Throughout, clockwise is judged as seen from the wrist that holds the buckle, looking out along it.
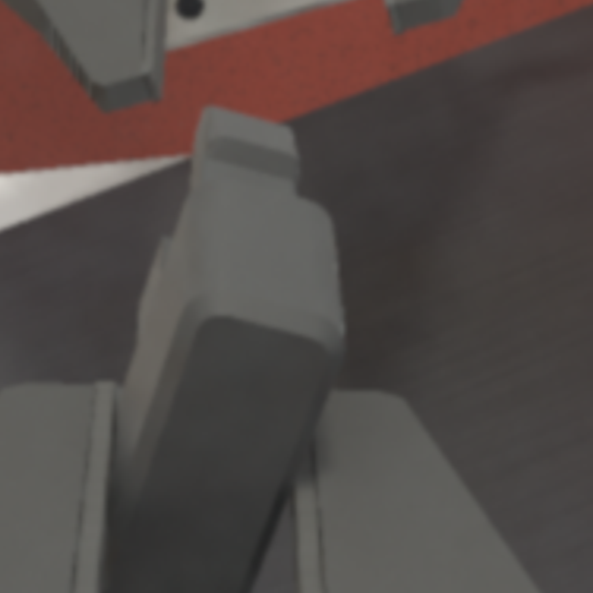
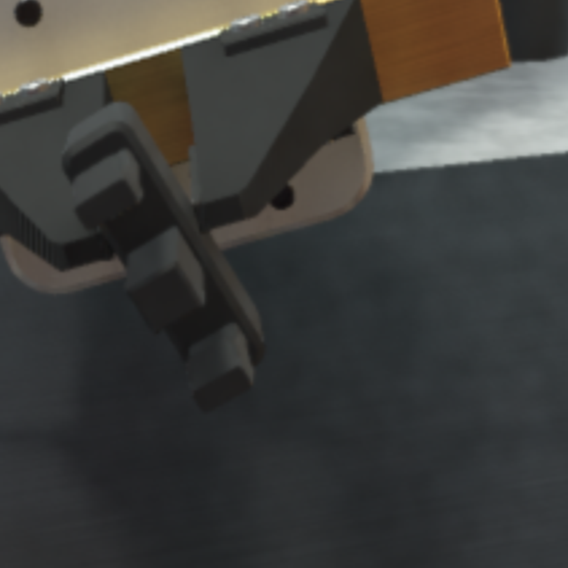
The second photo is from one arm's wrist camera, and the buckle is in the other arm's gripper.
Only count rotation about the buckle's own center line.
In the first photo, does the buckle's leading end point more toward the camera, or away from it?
Away
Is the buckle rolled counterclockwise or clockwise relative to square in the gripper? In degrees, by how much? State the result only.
16 degrees clockwise
